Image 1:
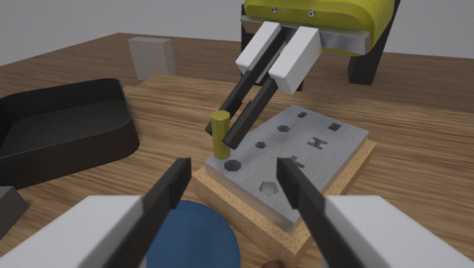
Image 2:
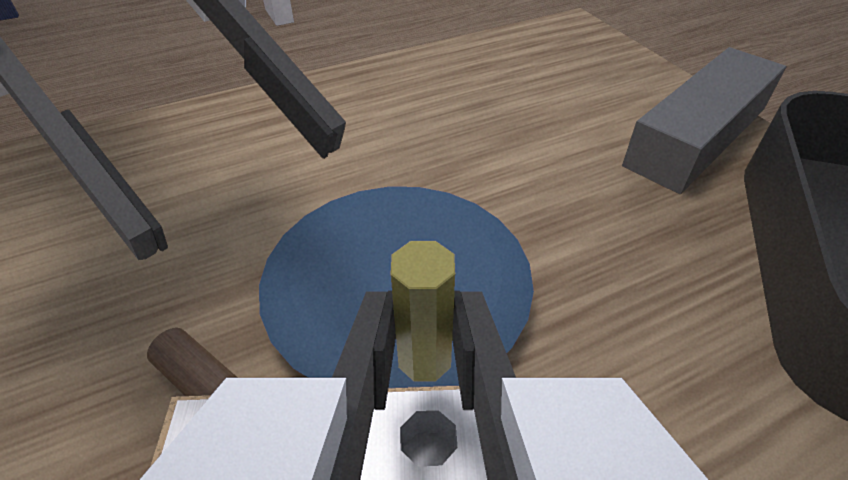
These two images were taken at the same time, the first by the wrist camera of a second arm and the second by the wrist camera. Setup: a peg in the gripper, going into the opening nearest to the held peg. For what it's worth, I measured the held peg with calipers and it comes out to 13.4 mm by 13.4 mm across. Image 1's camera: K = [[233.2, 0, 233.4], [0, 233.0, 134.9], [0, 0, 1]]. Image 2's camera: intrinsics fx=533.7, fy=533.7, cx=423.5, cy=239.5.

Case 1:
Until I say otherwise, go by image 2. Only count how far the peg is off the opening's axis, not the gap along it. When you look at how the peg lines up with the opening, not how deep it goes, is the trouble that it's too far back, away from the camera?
Yes
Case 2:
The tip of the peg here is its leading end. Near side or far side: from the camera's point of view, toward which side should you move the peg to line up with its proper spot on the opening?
Near side
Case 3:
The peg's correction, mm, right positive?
1.0 mm
